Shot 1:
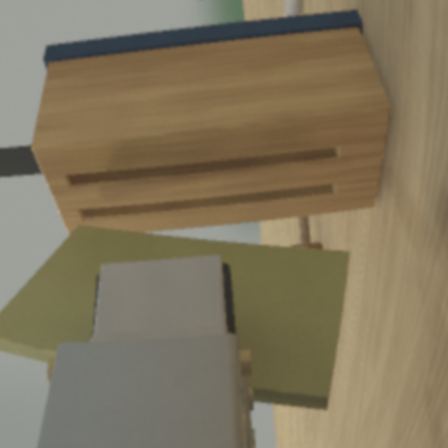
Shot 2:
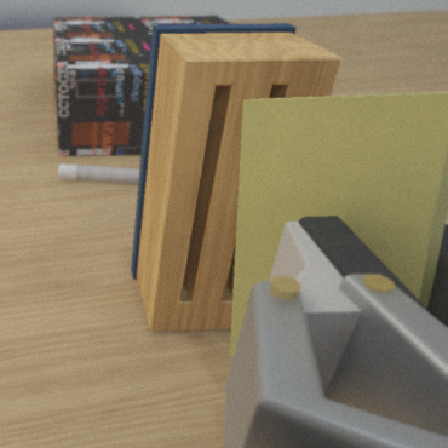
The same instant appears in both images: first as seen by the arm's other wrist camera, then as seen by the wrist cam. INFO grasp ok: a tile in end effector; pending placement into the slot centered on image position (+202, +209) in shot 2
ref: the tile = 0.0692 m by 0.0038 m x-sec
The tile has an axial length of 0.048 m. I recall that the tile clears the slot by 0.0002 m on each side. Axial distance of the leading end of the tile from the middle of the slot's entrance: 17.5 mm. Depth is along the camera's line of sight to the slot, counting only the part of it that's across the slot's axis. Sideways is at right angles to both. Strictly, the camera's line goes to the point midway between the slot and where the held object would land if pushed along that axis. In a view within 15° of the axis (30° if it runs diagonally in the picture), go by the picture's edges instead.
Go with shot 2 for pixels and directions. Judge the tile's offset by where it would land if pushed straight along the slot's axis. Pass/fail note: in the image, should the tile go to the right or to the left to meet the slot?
To the left
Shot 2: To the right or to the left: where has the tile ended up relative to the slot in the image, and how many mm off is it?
To the right, 5 mm
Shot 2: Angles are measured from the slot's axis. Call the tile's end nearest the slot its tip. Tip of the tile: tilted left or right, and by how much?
Left by 29°
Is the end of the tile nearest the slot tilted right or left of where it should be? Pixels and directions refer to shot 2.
left
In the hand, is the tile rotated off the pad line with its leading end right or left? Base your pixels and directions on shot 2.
left
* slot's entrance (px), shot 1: [207, 204]
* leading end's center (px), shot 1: [207, 245]
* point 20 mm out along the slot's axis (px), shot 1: [211, 266]
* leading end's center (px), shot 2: [241, 238]
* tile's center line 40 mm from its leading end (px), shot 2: [386, 280]
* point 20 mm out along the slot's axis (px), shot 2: [221, 244]
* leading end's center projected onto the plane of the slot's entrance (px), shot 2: [222, 207]
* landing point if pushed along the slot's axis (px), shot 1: [203, 190]
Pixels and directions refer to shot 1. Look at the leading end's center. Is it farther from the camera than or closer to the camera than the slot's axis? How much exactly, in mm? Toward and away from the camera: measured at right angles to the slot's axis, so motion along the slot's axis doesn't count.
closer, 6 mm
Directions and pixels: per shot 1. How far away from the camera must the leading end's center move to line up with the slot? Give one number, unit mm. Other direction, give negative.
6
